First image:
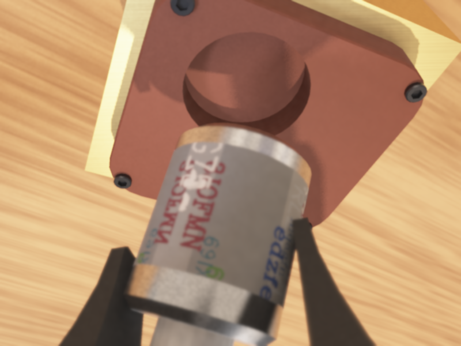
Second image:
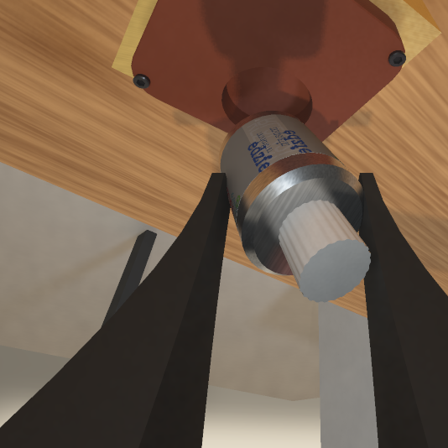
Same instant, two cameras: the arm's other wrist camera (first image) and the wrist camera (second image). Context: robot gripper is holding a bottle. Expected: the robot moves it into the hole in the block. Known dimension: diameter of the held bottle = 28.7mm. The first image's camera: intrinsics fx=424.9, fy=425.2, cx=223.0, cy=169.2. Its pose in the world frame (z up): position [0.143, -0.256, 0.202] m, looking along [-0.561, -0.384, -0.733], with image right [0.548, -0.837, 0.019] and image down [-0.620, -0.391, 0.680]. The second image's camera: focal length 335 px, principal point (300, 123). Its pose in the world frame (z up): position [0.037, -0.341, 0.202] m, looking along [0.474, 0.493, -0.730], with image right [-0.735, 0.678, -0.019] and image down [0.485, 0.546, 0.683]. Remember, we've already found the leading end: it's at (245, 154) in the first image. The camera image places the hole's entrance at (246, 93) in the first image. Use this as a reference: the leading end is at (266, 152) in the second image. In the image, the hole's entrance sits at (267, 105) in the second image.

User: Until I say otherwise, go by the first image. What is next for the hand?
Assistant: Swing the bottle's back end 19° to the right and 23° toward the viewer, pivoting on its leading end. Shift the bottle 2 mm to the right. Then guide it straight in.
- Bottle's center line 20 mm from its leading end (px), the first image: (219, 244)
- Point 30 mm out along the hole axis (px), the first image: (255, 176)
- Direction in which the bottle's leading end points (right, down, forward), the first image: [0.27, -0.89, 0.37]
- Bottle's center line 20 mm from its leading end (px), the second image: (287, 188)
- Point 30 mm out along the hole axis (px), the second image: (257, 172)
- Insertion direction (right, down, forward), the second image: [0.02, -0.68, 0.73]
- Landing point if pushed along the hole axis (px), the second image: (272, 104)
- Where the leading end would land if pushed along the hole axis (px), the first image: (240, 95)
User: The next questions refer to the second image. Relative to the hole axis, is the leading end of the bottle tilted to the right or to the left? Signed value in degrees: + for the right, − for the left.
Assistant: -18
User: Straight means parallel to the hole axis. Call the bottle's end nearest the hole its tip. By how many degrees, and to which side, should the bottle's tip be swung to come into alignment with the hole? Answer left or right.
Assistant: 18 degrees, right
